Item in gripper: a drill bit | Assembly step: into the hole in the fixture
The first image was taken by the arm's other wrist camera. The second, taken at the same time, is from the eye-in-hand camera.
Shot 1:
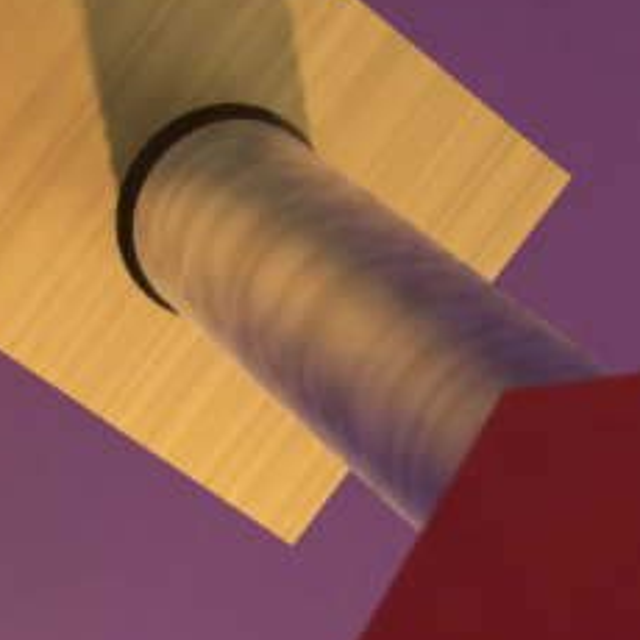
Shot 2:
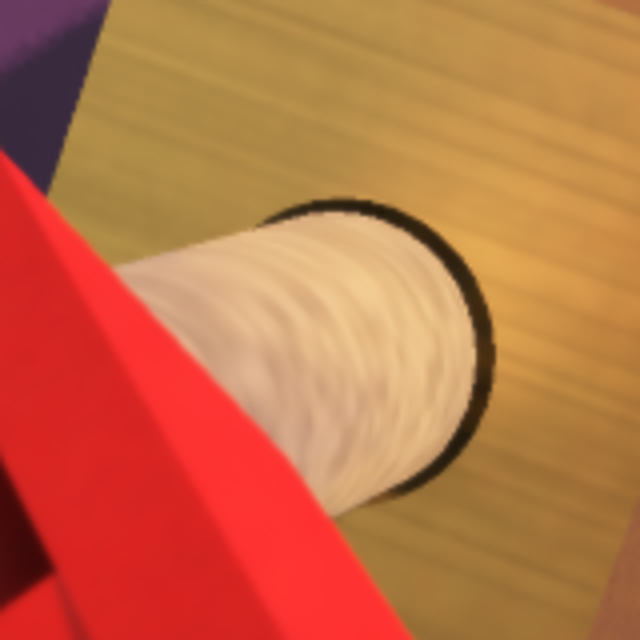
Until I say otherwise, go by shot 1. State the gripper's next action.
It's lined up and straight, so guide it straight in.
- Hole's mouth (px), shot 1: (223, 213)
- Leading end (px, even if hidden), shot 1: (225, 214)
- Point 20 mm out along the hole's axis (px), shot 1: (404, 362)
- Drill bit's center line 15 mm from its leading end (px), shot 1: (357, 323)
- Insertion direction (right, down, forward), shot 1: [-0.49, -0.42, 0.77]
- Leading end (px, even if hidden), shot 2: (342, 352)
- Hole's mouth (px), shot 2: (343, 353)
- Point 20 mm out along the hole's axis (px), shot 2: (170, 418)
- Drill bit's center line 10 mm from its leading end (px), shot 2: (260, 384)
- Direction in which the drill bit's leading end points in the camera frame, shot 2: [0.34, -0.16, 0.92]
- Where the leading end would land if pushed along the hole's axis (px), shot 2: (343, 352)
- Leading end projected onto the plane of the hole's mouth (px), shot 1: (223, 213)
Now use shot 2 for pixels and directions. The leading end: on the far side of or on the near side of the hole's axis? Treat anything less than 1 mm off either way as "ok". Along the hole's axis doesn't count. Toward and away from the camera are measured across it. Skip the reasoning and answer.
ok
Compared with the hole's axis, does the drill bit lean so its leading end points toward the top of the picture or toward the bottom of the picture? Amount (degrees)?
0 degrees
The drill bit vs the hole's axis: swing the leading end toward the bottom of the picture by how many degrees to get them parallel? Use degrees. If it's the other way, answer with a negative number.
0
